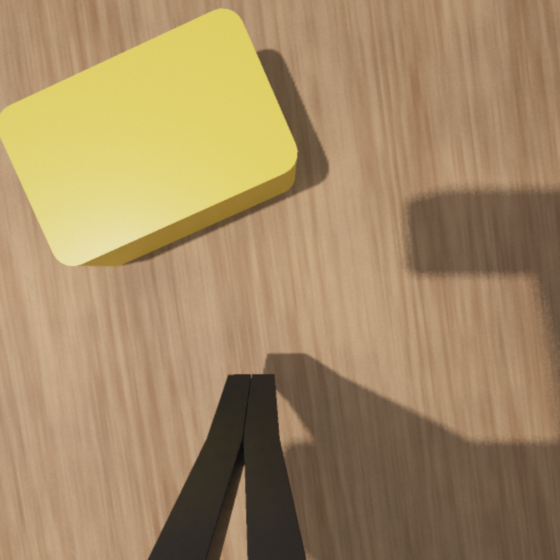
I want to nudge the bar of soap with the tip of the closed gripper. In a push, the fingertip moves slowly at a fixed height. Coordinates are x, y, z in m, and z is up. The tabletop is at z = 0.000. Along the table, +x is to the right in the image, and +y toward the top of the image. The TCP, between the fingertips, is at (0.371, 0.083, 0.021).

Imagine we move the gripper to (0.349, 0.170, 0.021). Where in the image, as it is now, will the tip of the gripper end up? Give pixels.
(186, 128)

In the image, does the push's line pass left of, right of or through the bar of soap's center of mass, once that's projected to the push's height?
Right of it

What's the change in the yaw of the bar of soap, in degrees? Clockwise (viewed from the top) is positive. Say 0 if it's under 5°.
-19
